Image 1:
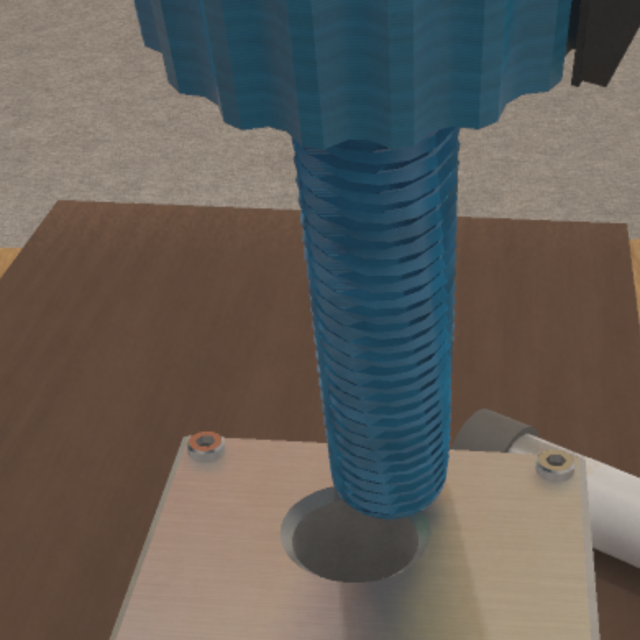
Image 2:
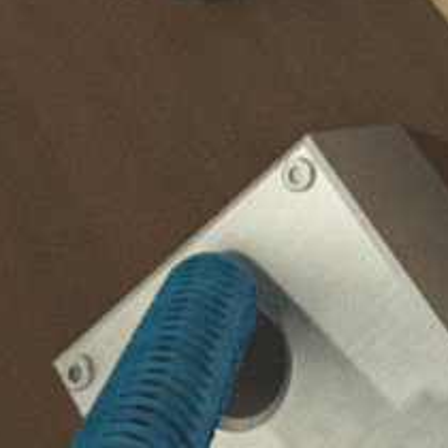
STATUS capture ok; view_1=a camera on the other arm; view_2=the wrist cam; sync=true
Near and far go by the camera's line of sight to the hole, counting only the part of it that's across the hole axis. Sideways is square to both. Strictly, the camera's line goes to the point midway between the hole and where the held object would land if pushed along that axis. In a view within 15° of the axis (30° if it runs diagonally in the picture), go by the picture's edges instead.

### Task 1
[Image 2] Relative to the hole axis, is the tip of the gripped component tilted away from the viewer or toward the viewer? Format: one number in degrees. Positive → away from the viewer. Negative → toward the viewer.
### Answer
5

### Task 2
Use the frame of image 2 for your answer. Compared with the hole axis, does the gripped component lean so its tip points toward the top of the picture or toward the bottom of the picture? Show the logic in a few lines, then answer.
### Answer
Tip at (210, 298)
30 mm back along its center line: (170, 386)
If it were straight, that would be at (130, 332)
The difference has a component of 66.2 px toward the bottom of the picture
At about 6.36 px/mm, that's 66.2 / 6.36 = 10.4 mm
Its tail end leans asin(10.4 / 30) = 20° that way, so its tip points toward the top of the picture
Final answer: up
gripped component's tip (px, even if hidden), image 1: (389, 470)
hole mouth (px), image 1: (355, 530)
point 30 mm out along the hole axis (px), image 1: (352, 375)
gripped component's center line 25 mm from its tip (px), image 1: (385, 384)
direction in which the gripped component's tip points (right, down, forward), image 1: [0.06, 0.57, 0.82]
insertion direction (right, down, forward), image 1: [0.02, 0.83, 0.56]
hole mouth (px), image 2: (234, 363)
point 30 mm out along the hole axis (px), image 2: (158, 408)
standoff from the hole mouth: 3.4 mm
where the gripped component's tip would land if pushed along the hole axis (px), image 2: (218, 295)
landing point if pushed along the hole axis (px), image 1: (389, 486)

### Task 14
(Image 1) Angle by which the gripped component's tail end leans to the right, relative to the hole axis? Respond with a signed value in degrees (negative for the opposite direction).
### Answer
-2

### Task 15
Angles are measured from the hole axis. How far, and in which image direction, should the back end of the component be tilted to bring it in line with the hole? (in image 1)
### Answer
2° to the right

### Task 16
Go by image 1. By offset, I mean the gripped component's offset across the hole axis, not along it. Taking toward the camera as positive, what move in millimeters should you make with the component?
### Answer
11.5 mm

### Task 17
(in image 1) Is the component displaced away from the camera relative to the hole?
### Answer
Yes
